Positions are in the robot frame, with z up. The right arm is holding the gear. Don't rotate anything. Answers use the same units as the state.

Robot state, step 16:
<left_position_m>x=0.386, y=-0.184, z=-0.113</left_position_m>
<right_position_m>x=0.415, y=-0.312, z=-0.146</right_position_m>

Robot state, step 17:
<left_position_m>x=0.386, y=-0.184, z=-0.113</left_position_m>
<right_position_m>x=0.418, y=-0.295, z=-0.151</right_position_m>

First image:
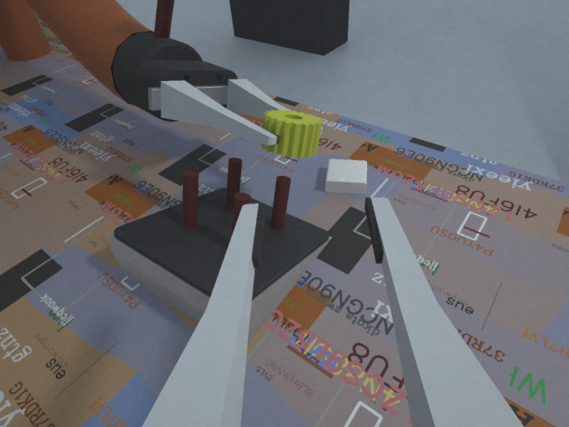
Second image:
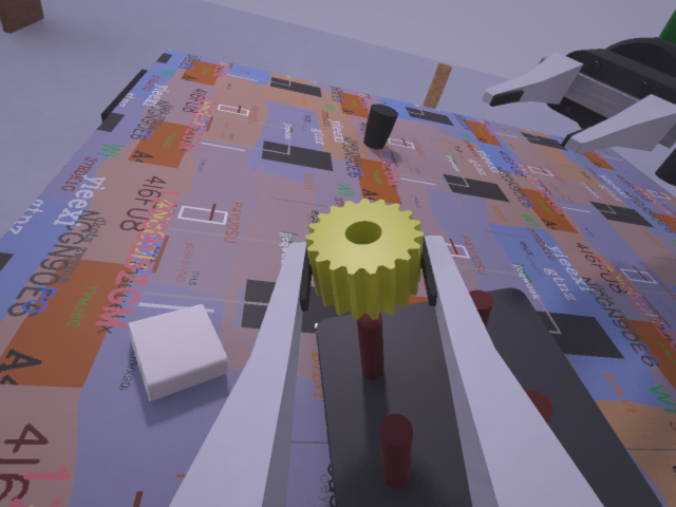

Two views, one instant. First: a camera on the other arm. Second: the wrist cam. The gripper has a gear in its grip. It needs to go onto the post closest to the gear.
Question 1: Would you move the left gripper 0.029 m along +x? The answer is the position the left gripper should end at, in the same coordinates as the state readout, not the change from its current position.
x=0.415, y=-0.184, z=-0.113
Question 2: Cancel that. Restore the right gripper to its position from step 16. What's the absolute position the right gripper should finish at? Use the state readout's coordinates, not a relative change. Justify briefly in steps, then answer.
Now at x=0.418, y=-0.295, z=-0.151
Move by x=-0.003, y=-0.017, z=0.005
x: 0.418 - 0.003 = 0.415
y: -0.295 - 0.017 = -0.312
z: -0.151 + 0.005 = -0.146
So: x=0.415, y=-0.312, z=-0.146
